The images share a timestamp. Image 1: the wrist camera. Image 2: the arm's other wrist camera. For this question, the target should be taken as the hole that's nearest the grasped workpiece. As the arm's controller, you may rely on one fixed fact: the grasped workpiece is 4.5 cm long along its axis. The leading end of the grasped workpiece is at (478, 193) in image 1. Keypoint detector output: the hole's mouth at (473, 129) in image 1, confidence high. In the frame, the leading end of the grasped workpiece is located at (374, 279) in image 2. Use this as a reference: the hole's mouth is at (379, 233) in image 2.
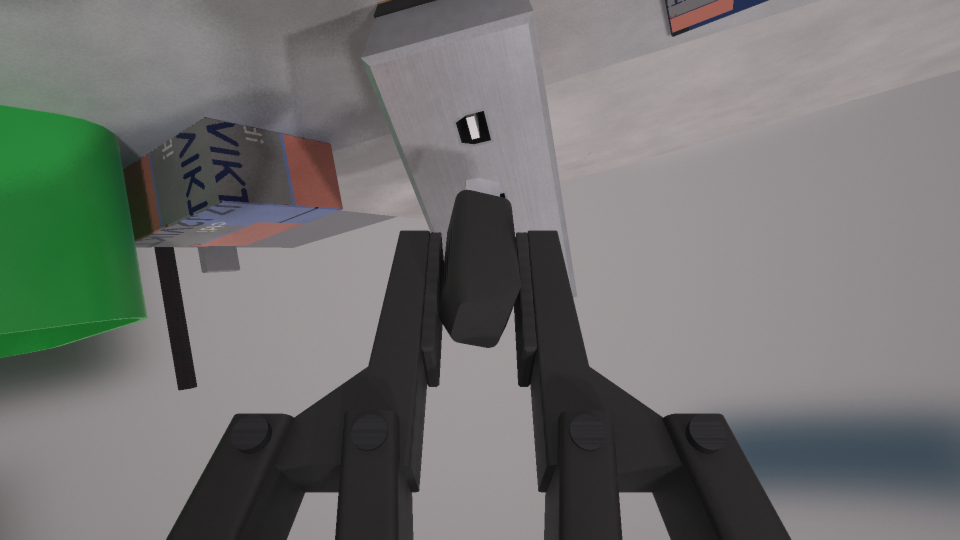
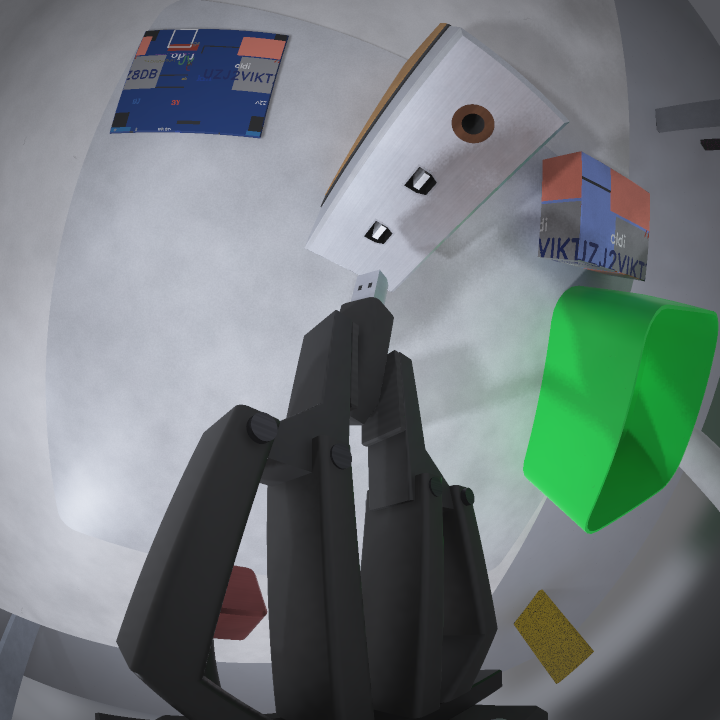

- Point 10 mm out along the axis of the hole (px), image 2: (376, 250)
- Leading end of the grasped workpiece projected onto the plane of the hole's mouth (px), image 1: (474, 136)
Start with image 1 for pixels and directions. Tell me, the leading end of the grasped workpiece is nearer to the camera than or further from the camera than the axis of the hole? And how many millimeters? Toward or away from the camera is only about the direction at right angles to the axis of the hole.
Further, 2.2 mm
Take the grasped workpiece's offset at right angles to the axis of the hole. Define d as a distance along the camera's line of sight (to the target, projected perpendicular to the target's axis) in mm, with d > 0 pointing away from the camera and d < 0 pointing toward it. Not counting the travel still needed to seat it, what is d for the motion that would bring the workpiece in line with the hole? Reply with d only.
-2.2
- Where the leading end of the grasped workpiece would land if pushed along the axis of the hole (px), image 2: (382, 230)
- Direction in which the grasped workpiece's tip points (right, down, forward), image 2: [0.19, -0.88, 0.44]
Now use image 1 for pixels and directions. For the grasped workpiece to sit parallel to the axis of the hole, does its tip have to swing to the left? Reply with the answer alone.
Yes
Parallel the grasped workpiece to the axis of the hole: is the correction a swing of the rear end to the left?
No
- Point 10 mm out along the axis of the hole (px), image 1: (474, 148)
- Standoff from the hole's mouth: 27.1 mm
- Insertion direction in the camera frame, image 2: [0.13, -0.82, 0.55]
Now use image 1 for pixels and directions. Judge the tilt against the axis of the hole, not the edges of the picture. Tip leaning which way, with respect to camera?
Away from the camera.
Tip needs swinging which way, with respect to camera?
Toward the camera.
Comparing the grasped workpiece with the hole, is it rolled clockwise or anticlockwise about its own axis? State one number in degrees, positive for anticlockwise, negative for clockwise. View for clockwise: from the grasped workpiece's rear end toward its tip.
-28
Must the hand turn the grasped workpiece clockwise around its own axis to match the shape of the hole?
No
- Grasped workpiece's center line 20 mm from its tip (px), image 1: (478, 240)
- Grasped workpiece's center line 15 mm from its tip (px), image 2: (365, 319)
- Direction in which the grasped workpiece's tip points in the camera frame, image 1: [0.00, -0.58, 0.81]
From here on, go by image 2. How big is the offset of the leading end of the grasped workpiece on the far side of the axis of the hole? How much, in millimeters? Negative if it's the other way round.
-1.9
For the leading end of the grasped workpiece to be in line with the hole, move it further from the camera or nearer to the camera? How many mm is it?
Further, 1.9 mm
